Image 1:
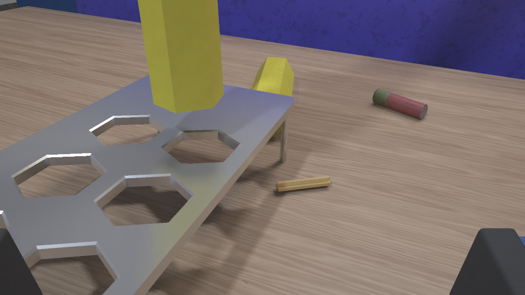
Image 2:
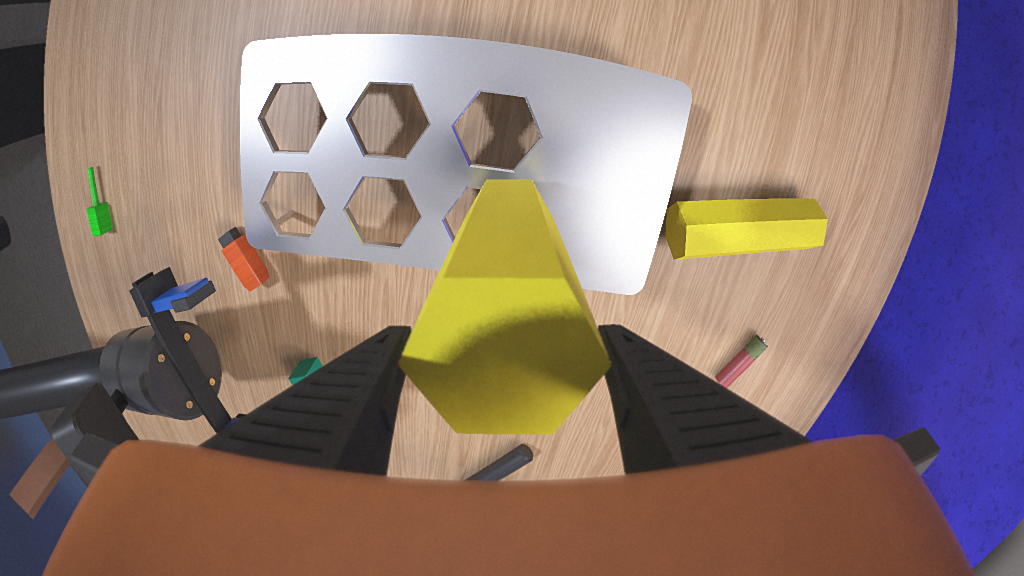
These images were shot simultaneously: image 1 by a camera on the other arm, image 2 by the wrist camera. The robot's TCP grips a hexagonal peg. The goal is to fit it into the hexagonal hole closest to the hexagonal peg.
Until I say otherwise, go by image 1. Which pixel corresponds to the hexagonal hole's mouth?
(201,145)

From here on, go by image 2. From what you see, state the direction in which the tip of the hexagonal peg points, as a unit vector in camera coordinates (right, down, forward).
[0.01, -0.41, 0.91]

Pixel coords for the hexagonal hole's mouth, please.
(484,225)

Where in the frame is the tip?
(509,216)

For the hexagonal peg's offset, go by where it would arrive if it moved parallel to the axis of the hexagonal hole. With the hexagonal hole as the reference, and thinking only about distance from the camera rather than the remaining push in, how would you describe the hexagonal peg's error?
Closer to the camera than the target

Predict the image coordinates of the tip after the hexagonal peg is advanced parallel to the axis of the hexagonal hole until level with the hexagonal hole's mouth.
(508,204)

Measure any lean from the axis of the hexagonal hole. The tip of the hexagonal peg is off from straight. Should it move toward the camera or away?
toward

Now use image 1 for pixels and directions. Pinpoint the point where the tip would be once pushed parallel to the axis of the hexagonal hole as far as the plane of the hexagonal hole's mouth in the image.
(191,133)

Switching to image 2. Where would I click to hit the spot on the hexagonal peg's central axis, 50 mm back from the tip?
(507,253)

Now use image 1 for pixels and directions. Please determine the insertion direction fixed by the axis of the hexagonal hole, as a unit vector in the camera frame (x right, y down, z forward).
[-0.04, 0.88, 0.48]

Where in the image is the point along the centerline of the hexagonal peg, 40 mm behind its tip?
(181,23)

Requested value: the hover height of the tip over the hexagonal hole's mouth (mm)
20 mm

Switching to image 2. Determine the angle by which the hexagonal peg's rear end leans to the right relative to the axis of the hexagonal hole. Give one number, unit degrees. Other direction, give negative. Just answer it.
-1

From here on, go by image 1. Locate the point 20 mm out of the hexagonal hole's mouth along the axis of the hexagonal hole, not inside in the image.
(200,110)

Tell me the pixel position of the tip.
(189,99)

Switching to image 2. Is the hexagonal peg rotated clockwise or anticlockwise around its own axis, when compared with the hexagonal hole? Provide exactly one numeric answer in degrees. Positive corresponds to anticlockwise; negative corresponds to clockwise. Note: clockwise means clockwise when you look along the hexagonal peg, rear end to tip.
8

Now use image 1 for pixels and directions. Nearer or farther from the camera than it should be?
farther

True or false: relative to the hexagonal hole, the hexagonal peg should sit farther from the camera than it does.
False

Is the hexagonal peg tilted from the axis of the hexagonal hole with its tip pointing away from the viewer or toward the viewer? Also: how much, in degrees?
toward, 1°
